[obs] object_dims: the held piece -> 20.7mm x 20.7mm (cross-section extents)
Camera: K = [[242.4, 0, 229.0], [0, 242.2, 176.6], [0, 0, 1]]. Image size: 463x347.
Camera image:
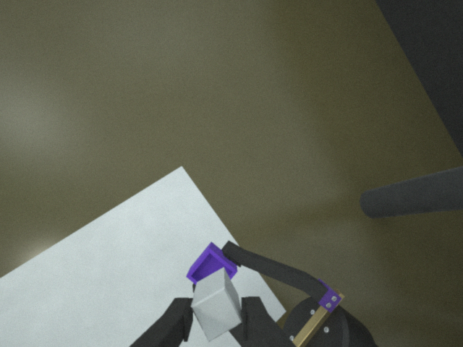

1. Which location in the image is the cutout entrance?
x=211, y=274
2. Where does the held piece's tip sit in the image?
x=217, y=287
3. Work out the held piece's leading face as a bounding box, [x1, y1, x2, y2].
[198, 268, 236, 307]
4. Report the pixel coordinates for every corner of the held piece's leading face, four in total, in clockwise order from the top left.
x=198, y=282, x=223, y=268, x=236, y=293, x=211, y=307
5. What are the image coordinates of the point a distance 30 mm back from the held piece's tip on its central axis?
x=217, y=307
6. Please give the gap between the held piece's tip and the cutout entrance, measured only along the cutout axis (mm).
26.6 mm
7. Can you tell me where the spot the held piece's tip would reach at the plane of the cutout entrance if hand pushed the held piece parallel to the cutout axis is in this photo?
x=219, y=273
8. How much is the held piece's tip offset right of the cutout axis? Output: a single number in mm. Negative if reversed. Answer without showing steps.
5.9
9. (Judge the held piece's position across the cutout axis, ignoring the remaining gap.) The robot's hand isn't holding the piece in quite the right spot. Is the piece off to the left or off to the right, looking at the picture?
It's off to the right.
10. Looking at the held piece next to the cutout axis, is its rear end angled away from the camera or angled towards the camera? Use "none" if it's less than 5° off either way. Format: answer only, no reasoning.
none
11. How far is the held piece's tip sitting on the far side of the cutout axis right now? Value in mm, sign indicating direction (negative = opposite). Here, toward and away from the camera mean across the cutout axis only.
-1.3
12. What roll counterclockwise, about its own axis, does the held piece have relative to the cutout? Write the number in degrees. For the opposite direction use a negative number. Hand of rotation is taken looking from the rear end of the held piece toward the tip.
-22
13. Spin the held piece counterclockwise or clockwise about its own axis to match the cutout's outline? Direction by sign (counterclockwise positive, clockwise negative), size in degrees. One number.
22
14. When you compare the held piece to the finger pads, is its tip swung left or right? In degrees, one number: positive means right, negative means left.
-2
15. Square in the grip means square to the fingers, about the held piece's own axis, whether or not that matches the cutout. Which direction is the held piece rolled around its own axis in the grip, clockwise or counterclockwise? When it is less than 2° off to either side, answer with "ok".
counterclockwise
